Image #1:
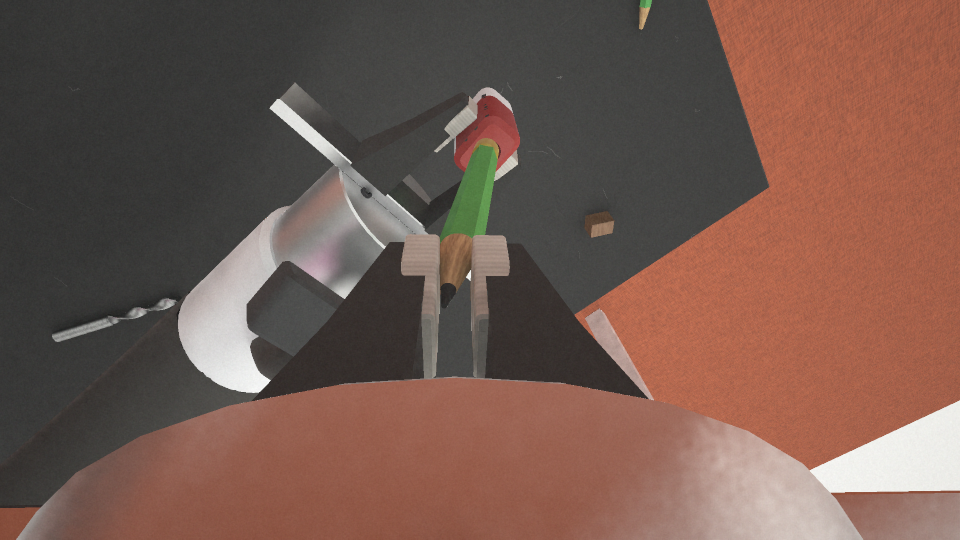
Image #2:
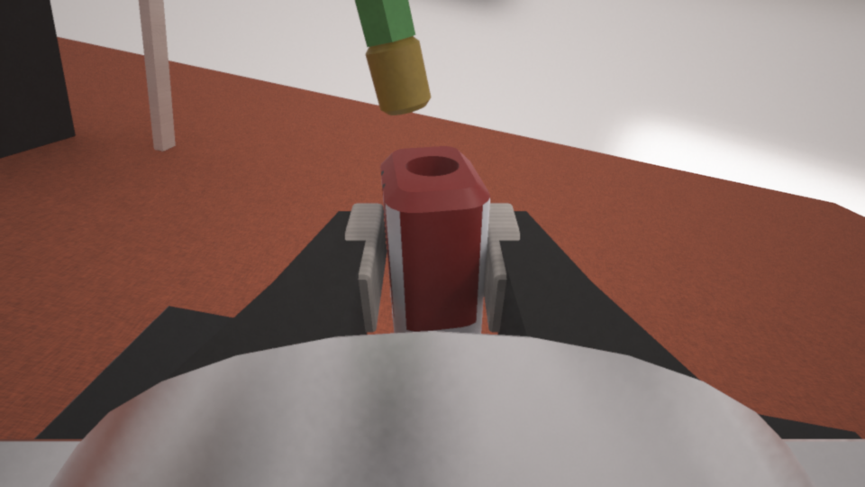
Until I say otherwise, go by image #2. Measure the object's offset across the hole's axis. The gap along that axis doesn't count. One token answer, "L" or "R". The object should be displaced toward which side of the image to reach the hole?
R
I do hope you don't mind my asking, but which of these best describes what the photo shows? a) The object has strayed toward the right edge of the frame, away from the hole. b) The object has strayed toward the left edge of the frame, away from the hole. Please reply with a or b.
b
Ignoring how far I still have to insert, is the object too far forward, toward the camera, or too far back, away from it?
It's too far back.
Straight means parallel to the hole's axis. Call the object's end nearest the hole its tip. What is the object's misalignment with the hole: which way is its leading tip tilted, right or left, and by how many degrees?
Right, 11 degrees
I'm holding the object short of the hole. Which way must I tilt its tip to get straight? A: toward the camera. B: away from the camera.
B
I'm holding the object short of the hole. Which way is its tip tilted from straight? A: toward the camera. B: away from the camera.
A
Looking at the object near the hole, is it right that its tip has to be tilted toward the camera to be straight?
No
